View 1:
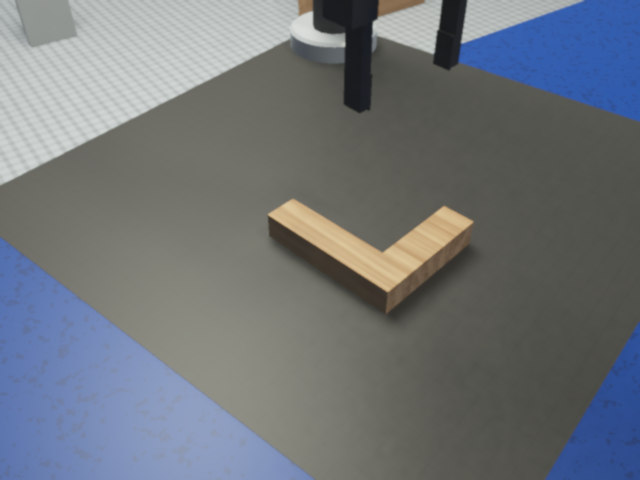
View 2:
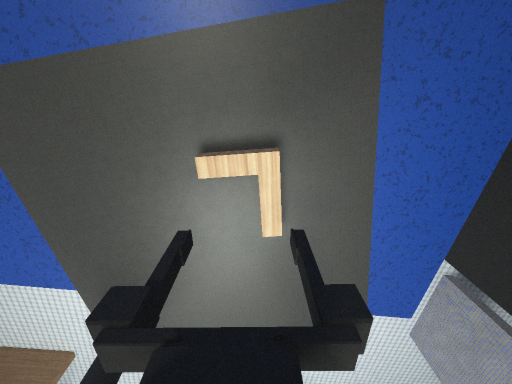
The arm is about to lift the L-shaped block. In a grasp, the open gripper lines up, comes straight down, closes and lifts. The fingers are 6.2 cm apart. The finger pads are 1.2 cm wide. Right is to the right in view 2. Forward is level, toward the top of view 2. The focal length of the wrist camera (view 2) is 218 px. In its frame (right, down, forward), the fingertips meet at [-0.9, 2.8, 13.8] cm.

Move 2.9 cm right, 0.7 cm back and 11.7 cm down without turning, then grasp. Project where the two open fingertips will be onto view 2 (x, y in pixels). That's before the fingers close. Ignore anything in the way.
[245, 183] and [299, 182]

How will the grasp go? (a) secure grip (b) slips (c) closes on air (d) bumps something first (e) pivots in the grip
a
